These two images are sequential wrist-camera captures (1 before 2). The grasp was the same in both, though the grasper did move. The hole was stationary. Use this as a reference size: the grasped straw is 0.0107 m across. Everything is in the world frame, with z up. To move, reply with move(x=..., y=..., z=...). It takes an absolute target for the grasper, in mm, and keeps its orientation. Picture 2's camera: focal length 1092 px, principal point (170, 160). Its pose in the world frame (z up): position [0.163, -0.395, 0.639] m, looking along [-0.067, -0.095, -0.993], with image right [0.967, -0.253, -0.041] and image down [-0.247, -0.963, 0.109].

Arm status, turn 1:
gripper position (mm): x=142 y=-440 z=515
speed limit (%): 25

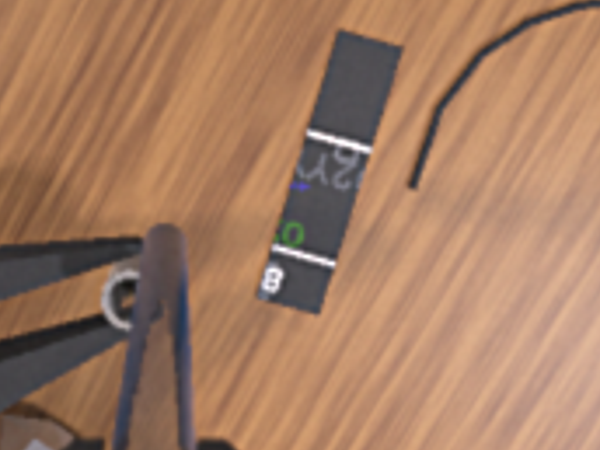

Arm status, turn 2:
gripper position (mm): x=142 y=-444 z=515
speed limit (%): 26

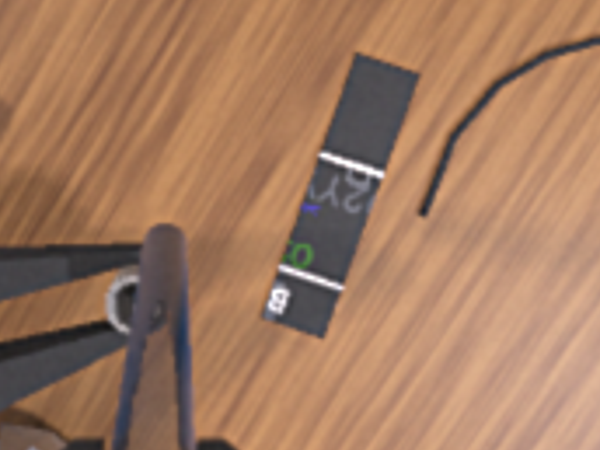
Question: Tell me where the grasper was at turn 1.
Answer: x=142 y=-440 z=515

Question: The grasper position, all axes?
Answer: x=142 y=-444 z=515

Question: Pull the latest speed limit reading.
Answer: 26%
